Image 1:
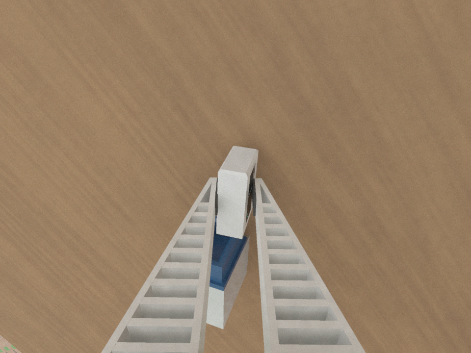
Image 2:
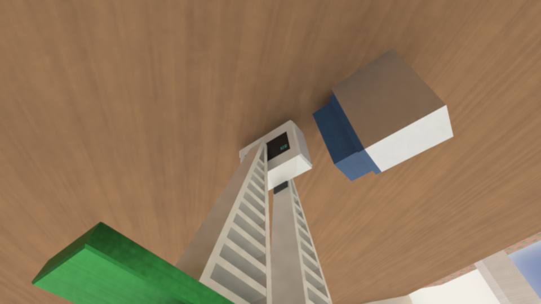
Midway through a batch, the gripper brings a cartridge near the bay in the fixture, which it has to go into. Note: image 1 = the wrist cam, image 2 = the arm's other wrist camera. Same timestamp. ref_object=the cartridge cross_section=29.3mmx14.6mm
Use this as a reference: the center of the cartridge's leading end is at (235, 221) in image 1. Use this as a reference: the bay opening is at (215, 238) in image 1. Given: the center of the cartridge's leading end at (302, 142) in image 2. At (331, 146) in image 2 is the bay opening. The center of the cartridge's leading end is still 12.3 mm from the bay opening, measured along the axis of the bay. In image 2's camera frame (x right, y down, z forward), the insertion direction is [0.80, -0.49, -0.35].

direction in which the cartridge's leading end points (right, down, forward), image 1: [-0.05, 0.85, 0.52]
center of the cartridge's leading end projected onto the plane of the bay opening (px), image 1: (234, 236)

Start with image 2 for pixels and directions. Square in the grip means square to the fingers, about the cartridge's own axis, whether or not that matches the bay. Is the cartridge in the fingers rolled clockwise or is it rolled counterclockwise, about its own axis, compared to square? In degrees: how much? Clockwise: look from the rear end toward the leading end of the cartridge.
clockwise, 13°
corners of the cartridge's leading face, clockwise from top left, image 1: (231, 205), (250, 209), (240, 238), (218, 234)
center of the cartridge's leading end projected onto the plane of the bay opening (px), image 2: (320, 131)

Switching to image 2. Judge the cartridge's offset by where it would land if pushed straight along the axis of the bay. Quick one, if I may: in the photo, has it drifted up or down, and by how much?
Up, 10.8 mm

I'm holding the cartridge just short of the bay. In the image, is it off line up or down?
up

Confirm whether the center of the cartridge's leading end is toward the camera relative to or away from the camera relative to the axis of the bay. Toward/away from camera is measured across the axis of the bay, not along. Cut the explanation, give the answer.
toward

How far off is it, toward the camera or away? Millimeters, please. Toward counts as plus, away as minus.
+4.6 mm

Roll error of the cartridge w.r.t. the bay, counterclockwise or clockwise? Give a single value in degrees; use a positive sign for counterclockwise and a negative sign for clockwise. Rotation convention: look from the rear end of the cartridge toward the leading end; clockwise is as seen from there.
6
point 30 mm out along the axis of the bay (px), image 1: (215, 198)
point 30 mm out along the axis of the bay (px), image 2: (288, 171)
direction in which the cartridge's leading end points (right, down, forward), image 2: [0.81, -0.47, -0.36]
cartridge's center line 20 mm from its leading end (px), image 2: (274, 158)
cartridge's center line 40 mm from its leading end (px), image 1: (239, 161)

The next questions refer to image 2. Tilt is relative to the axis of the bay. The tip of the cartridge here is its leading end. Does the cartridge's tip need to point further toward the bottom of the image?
No

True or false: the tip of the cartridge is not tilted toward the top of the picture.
True

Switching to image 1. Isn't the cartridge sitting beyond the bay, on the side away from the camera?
Yes

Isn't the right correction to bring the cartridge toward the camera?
Yes
